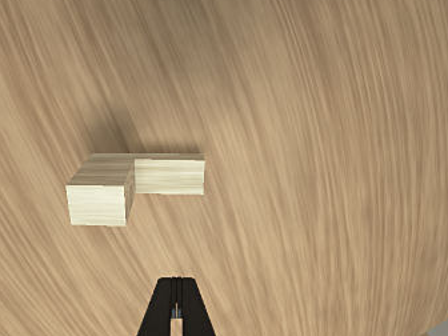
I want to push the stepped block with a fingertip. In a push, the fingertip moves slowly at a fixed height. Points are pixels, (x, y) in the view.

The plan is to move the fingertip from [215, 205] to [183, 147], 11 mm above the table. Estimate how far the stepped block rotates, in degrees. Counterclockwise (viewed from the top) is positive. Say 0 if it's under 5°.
39
